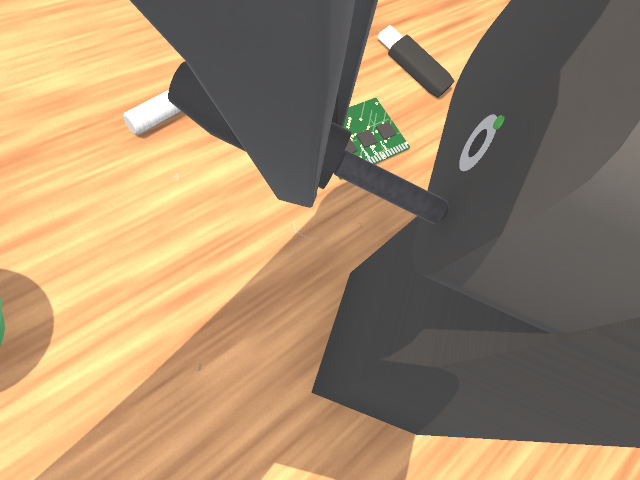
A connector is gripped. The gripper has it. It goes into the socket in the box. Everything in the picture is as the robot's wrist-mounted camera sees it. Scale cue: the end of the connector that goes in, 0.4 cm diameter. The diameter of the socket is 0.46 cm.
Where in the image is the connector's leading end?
(443, 213)
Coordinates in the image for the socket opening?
(477, 143)
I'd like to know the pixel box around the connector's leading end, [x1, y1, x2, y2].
[438, 205, 448, 222]
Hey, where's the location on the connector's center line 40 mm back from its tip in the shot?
(197, 91)
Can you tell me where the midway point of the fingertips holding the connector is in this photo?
(311, 166)
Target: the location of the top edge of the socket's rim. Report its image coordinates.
(485, 128)
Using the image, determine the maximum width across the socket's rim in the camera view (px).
33 px
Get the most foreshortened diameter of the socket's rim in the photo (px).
10 px
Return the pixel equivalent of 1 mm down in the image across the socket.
7.1
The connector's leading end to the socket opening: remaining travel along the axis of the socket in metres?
0.000 m
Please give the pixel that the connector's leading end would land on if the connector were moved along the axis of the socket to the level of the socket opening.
(444, 214)
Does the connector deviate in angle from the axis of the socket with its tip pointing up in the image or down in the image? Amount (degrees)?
down, 1 deg
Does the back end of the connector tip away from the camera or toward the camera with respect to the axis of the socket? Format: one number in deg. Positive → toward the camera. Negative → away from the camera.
-1
